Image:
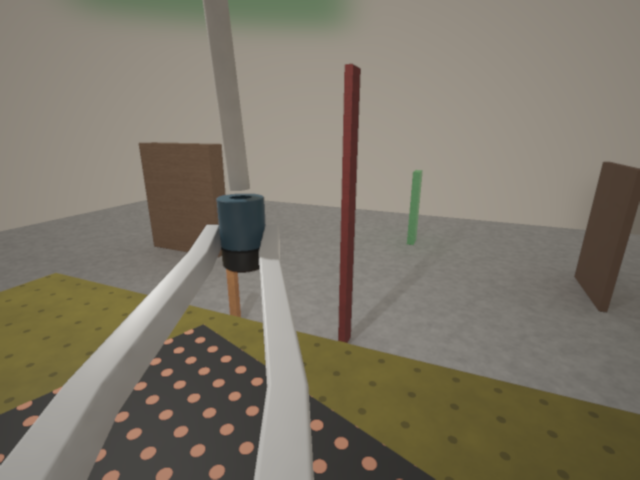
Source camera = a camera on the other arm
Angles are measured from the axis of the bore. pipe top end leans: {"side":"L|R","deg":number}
{"side":"L","deg":3}

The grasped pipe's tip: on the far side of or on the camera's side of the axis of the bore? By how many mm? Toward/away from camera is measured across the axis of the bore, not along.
Can't tell exactly from this view: probably between 3 mm to the camera's side and 9 mm to the far side. A closer look or another angle would help.

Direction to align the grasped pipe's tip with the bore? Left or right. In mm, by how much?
0 mm
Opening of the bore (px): [240, 197]
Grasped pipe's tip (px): [239, 189]
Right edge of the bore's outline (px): [252, 196]
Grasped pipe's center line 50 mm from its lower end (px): [224, 74]
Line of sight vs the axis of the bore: 80°
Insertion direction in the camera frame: [0.00, 0.95, 0.31]
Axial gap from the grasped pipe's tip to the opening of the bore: 3 mm
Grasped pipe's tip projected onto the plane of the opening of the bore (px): [240, 195]
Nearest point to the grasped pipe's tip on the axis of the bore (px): [240, 190]
